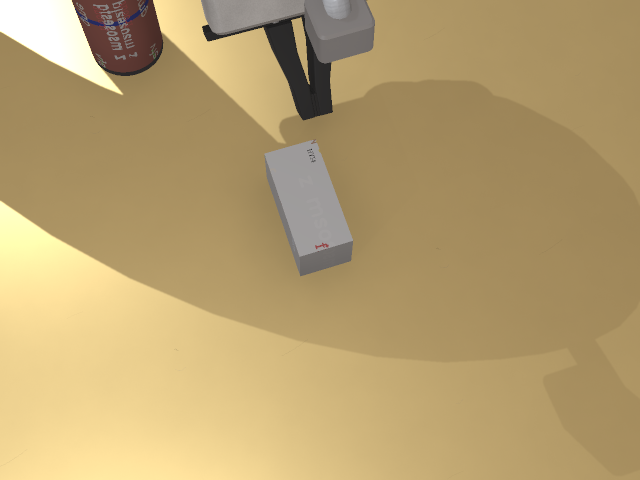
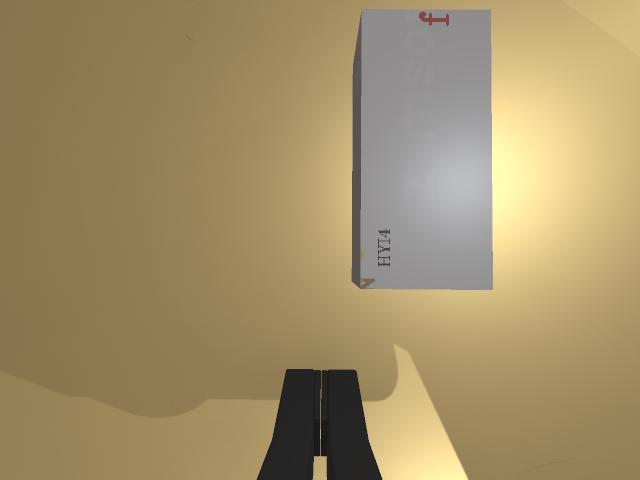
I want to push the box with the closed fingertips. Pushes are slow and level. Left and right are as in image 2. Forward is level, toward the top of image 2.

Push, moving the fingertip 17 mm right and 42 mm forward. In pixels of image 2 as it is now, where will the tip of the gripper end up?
[372, 259]

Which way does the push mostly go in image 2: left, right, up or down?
up

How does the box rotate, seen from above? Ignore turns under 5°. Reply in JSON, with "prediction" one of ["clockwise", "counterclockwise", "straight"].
{"prediction": "straight"}
